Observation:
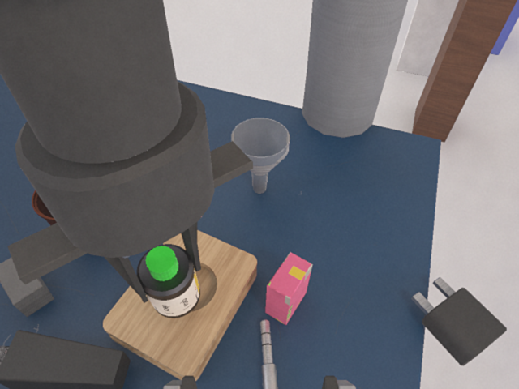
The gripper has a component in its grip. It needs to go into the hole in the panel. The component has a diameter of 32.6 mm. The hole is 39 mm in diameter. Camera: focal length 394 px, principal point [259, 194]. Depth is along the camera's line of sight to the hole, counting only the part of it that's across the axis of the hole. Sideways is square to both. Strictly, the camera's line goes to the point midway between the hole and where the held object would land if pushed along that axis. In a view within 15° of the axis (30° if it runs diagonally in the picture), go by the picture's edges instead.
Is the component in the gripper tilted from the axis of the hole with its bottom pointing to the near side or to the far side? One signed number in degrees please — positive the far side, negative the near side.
6
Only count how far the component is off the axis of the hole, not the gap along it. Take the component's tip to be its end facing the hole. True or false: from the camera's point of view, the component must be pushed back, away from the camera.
True
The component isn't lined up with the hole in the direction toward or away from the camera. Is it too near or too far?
Too near
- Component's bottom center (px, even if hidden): [176, 295]
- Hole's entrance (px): [189, 285]
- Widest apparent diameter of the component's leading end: 44 px
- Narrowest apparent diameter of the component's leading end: 39 px
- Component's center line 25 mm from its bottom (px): [170, 281]
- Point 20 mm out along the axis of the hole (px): [185, 271]
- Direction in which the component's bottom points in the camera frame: [-0.03, 0.55, 0.83]
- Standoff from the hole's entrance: 3 mm
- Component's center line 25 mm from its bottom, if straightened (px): [170, 277]
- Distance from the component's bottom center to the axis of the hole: 11 mm
